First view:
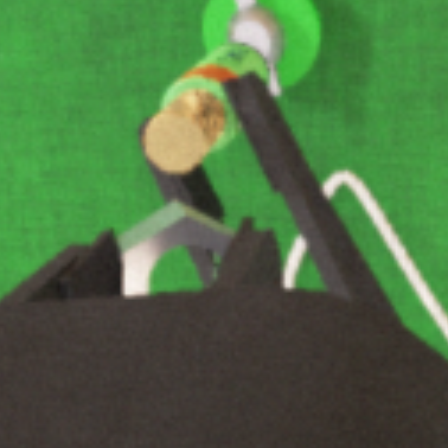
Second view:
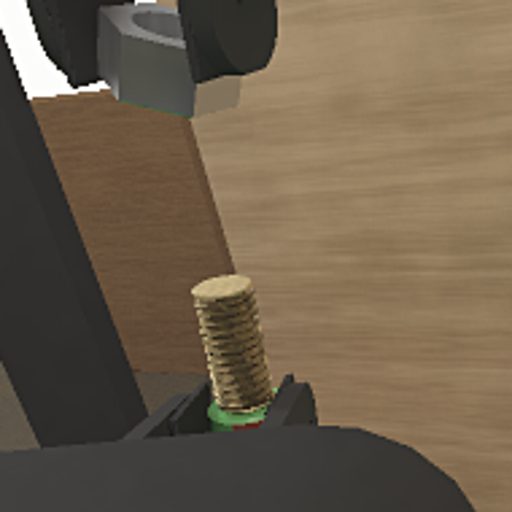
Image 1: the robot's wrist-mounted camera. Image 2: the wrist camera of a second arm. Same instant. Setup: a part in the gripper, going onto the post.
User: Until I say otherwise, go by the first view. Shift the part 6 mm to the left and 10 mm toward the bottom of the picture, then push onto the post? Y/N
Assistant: No. That move goes the wrong way. Tilt the part's rear end 21.0° to the left, pivoting on its leading end. Shift the part 6 mm to the left and 10 mm toward the top of the picture. Then guide it straight on.

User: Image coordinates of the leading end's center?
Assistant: (177, 266)

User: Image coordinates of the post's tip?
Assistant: (174, 143)

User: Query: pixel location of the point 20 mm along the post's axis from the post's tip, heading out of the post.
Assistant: (145, 173)

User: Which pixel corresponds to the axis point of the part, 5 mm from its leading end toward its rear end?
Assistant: (183, 277)

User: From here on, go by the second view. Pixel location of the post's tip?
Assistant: (222, 285)

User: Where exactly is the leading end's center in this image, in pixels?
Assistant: (167, 91)

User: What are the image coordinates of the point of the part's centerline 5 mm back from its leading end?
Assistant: (171, 53)

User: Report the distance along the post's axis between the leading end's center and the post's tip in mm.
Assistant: 32 mm

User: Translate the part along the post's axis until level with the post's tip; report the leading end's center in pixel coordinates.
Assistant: (215, 312)

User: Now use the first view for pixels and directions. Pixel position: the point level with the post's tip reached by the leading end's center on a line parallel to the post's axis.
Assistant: (217, 204)
